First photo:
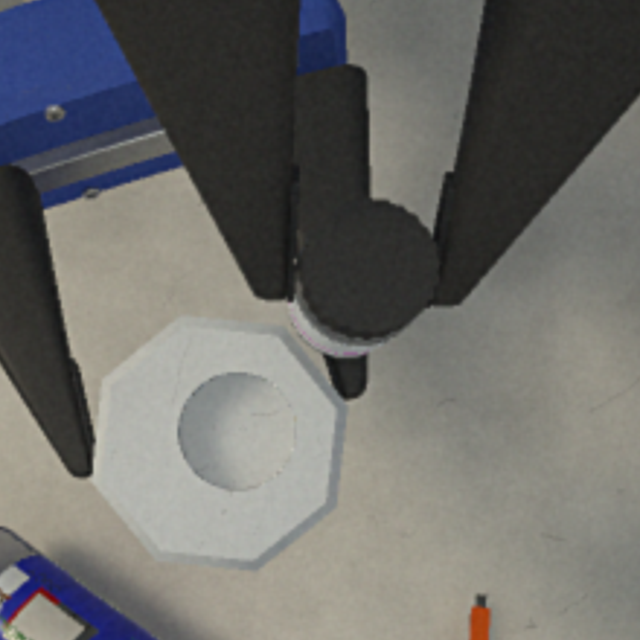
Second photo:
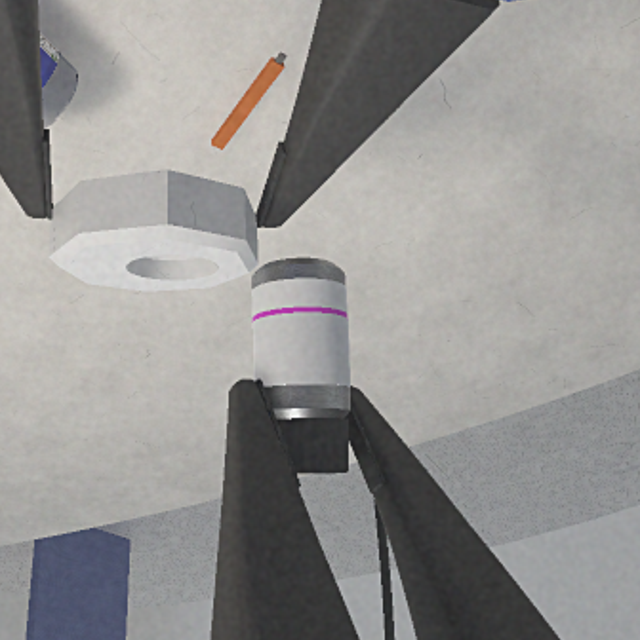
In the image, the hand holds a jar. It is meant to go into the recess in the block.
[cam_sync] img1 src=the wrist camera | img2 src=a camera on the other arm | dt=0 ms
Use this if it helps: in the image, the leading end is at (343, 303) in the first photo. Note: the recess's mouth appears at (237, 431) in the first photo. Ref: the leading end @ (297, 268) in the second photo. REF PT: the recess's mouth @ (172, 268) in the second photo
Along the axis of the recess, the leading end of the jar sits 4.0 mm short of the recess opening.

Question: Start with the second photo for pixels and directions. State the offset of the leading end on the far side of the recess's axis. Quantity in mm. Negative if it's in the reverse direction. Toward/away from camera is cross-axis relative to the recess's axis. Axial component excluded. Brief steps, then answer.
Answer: Leading end at (297, 268), recess at (172, 268)
Gap along the axis ≈ 4.0 mm
Pushed straight in, it lands at (297, 252)
Its miss has a component of 14.0 px nearer to the camera
Scale that way ≈ 1.14 px/mm
Offset = 14.0 / 1.14 = 12.3 mm
So: -12.3
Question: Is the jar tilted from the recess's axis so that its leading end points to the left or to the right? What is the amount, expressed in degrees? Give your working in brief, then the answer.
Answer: Leading end at (297, 268)
30 mm back along its center line: (302, 394)
If it were straight, that would be at (301, 394)
The difference has a component of 1.3 px to the right
At about 4.26 px/mm, that's 1.3 / 4.26 = 0.3 mm
Its rear end leans asin(0.3 / 30) = 1° that way, so its leading end points to the left
So: Left, 1°
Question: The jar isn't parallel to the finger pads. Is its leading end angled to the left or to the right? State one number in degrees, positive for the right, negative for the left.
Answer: -1
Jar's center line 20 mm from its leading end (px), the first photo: (353, 289)
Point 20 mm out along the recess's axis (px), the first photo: (234, 432)
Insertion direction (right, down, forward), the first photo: [-0.01, -0.10, 0.99]
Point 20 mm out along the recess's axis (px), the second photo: (172, 343)
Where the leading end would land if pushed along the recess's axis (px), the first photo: (341, 305)
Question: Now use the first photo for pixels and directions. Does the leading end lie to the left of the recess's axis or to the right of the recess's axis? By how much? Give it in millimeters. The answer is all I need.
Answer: Right, 21.4 mm
